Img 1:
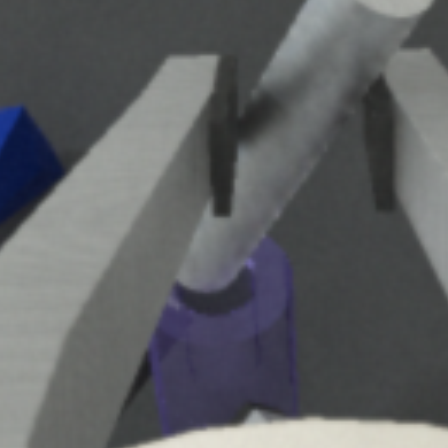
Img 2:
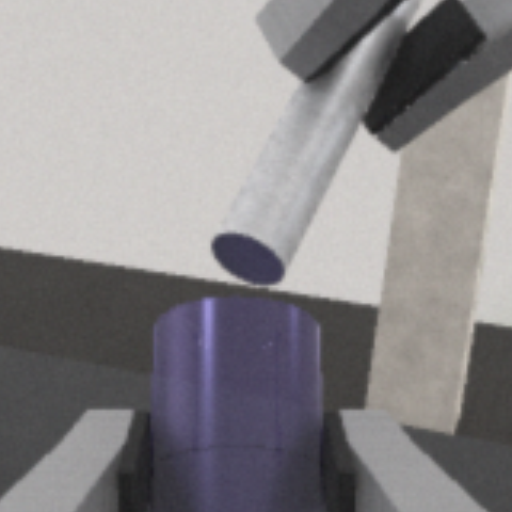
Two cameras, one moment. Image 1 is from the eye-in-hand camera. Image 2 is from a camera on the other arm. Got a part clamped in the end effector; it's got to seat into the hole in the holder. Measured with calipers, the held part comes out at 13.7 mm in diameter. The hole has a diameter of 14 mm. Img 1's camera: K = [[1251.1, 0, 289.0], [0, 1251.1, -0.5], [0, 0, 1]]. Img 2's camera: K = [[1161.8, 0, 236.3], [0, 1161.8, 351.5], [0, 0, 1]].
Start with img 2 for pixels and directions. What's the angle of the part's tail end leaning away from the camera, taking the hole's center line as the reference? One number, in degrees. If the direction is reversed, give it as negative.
9

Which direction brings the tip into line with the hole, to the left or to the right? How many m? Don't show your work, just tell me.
Left, 0.0019 m

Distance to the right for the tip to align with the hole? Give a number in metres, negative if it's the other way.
-0.0019

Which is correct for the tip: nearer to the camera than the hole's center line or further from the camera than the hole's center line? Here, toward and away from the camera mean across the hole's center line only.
Nearer

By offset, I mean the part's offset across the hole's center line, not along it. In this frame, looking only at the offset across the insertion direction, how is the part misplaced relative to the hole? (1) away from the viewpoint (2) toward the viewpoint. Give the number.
2

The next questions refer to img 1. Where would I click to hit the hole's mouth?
[216, 281]

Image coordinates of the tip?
[201, 255]

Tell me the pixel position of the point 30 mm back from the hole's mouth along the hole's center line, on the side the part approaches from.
[205, 166]

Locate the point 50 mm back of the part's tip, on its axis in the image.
[300, 104]

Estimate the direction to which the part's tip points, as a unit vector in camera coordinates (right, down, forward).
[-0.34, 0.59, 0.73]

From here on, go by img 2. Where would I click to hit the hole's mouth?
[236, 331]

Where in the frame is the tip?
[247, 259]

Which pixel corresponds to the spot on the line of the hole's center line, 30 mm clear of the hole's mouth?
[236, 178]

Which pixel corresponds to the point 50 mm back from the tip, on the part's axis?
[349, 64]

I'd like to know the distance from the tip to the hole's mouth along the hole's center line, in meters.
0.0117 m

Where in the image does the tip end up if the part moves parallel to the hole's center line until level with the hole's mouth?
[247, 322]

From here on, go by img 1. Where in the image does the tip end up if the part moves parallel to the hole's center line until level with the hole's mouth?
[206, 298]
